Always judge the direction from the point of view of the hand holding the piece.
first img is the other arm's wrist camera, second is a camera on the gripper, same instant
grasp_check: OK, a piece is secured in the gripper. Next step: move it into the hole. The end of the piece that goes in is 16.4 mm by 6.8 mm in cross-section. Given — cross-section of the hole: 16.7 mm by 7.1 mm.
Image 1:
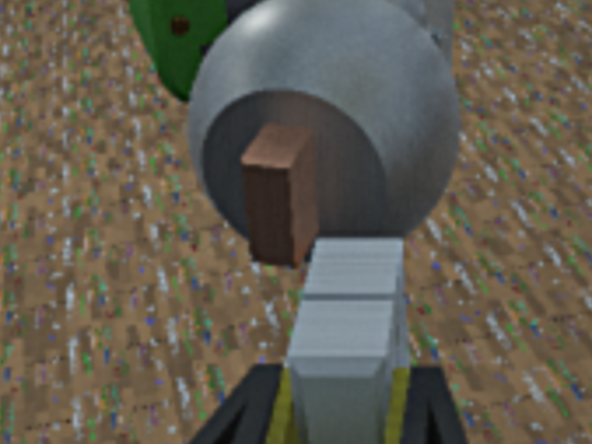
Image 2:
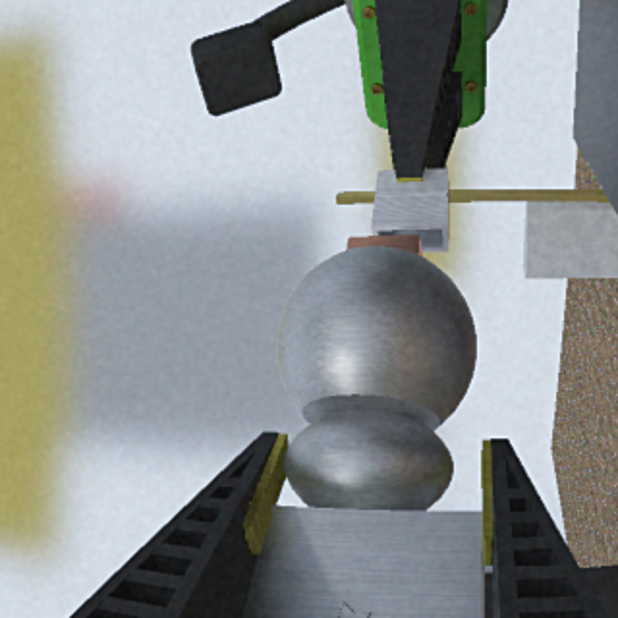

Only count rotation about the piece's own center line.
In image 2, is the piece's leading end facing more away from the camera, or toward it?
away
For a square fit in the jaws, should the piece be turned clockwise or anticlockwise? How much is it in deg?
clockwise, 3 degrees
